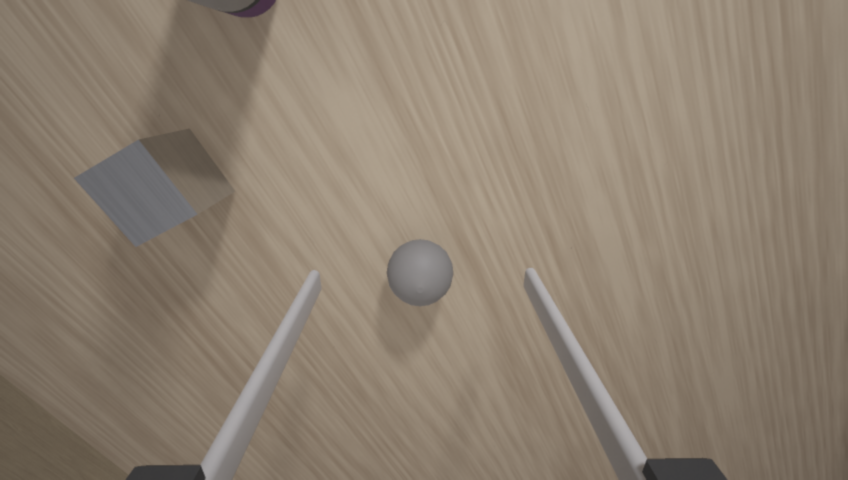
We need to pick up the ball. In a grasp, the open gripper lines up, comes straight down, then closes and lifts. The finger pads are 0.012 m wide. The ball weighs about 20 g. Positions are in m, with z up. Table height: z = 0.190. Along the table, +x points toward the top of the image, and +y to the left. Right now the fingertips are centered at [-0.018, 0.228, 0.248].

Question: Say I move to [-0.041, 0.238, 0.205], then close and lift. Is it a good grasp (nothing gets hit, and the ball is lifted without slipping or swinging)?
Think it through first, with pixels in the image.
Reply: Open fingertips: [325, 277] and [484, 275]
Their height above the table: 0.015 m
Way in: clear.
The fingers overlap it by 0.024 m from their tips.
Width at the pads: 0.039 m
Once gripped, the pads press on it about 10° from head-on.
Weight: about 20 g
Center of mass: [420, 272], 0.005 m horizontally from the middle of where it's gripped
The pads can hold that.
Answer: Yes.
